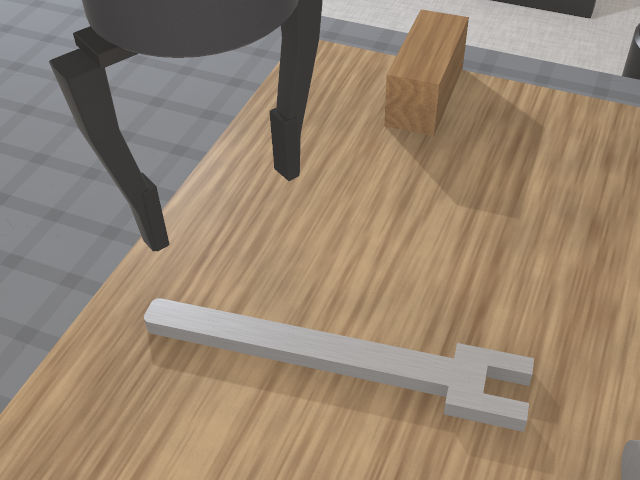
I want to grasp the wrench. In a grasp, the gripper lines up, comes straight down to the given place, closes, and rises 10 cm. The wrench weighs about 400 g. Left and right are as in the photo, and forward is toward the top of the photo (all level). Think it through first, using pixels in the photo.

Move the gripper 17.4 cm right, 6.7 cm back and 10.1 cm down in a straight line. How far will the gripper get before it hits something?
Path of the gripper's tip: [224, 205] to [574, 433]
Height above the table: 11.3 cm to 1.2 cm
Nothing is in the way.
Answer: All the way
